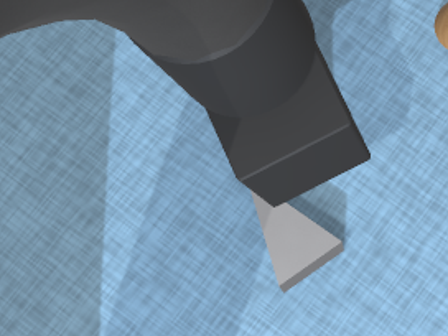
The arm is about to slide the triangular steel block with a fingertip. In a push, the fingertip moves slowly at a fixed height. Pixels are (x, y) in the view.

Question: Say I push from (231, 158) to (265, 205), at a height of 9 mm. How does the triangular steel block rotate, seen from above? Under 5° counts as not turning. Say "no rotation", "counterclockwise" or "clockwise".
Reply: no rotation
